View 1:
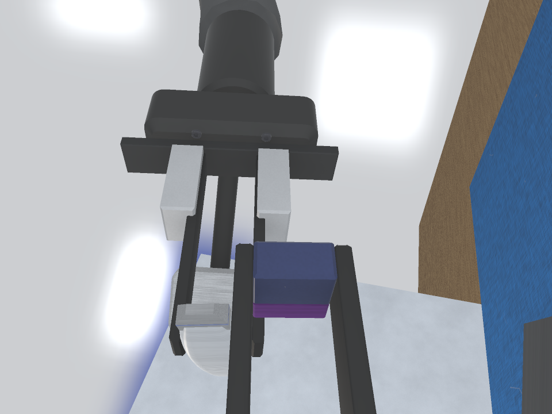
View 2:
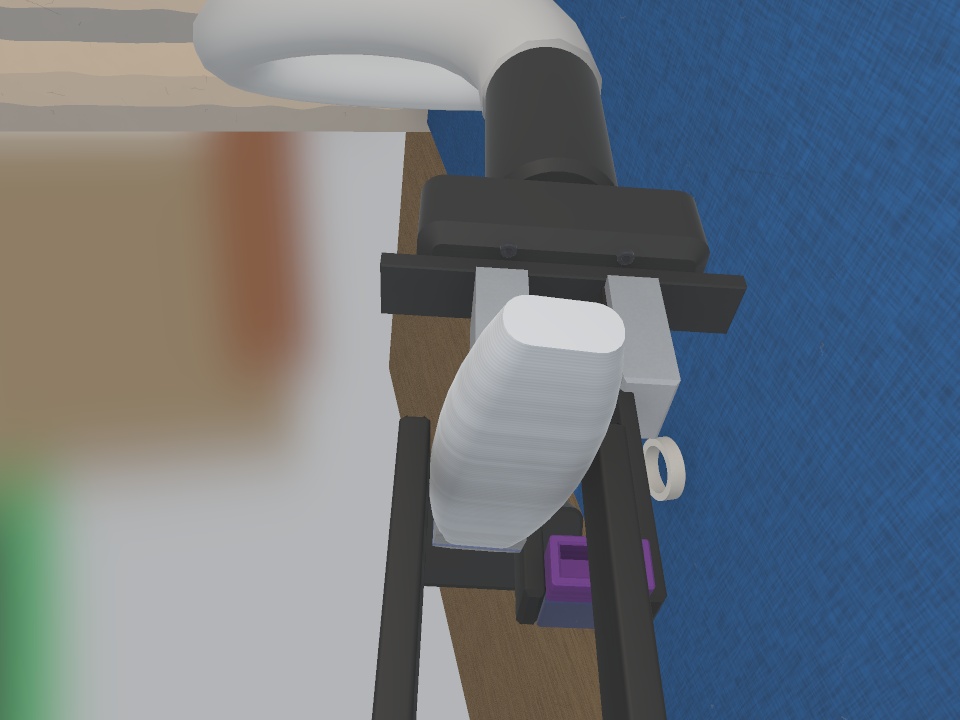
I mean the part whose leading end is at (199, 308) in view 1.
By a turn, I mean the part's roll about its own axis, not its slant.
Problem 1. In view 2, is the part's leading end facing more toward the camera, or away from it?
Away
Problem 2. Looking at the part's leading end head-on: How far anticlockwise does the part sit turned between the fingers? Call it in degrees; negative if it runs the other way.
0.3
